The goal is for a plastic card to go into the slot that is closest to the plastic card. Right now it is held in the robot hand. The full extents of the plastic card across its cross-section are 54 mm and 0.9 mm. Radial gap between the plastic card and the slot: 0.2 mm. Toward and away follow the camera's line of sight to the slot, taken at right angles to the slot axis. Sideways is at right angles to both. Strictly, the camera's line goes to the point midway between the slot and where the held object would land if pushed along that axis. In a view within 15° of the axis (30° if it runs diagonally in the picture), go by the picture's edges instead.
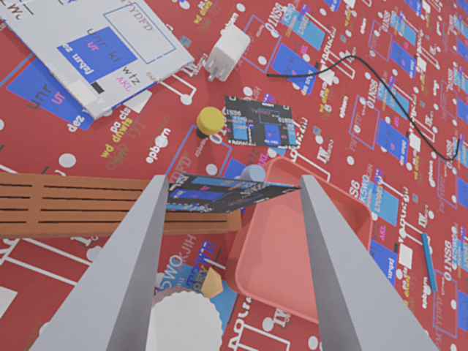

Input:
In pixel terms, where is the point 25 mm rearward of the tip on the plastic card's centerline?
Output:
(202, 205)
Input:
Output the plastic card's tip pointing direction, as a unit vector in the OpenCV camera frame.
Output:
[-0.41, 0.26, 0.88]
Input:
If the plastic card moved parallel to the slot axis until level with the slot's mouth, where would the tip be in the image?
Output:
(190, 211)
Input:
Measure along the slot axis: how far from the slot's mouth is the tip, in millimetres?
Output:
3.3 mm
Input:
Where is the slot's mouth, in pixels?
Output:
(190, 211)
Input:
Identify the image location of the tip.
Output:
(191, 210)
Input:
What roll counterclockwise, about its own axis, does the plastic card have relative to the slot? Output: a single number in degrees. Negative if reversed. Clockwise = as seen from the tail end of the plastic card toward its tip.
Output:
-2
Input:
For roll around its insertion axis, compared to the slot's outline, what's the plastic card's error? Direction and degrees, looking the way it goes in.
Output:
Clockwise 2°
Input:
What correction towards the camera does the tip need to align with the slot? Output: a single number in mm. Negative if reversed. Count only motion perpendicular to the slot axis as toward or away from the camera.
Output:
0.0
